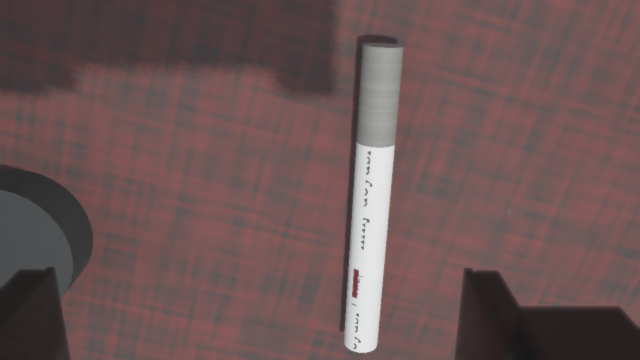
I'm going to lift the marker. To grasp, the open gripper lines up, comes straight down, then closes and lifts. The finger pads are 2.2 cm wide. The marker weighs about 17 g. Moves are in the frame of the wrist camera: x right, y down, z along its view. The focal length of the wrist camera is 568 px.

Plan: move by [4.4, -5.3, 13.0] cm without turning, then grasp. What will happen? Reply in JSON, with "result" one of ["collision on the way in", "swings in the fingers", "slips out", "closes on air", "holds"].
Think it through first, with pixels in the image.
Open fingertips: [311, 115] and [488, 115]
Their height above the table: 0.6 cm
Way in: clear.
The fingers overlap it by 1.0 cm from their tips.
Width at the pads: 1.8 cm
Once gripped, the pads press on it head-on.
Weight: about 17 g
Center of mass: [370, 207], 3.8 cm horizontally from the middle of where it's gripped
The pads can hold that.
Answer: {"result": "holds"}
